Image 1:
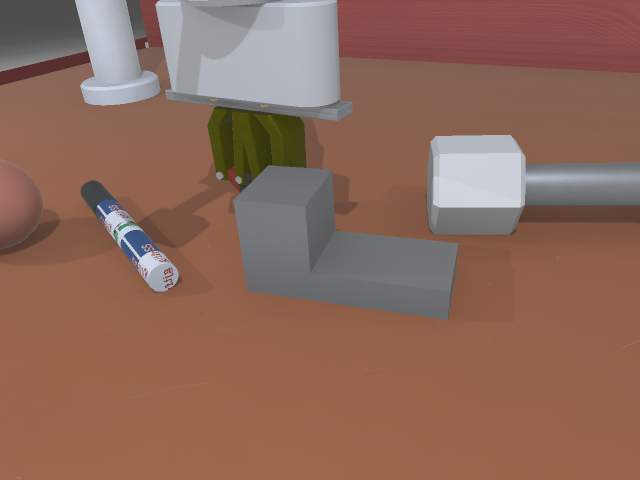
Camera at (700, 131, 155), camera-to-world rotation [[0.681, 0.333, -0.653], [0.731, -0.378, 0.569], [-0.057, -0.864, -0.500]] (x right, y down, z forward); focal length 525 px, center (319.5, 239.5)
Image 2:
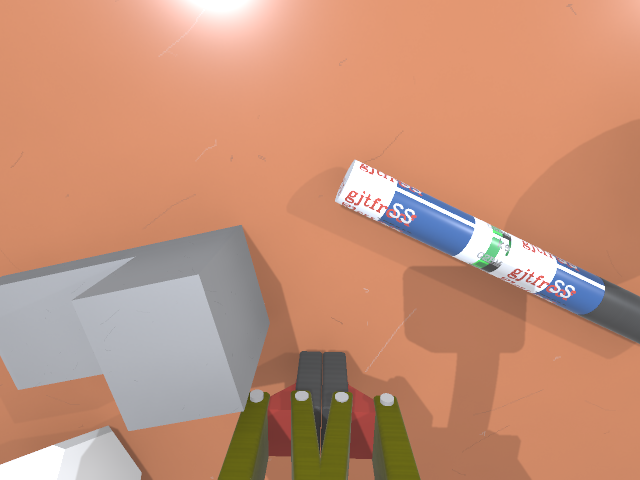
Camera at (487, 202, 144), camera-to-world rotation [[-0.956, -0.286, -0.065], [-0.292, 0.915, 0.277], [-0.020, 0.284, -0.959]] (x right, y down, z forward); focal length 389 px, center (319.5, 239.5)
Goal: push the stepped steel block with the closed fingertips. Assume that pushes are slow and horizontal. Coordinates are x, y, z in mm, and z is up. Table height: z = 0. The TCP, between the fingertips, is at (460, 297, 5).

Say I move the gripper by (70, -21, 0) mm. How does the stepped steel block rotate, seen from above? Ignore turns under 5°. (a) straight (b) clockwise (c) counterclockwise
c
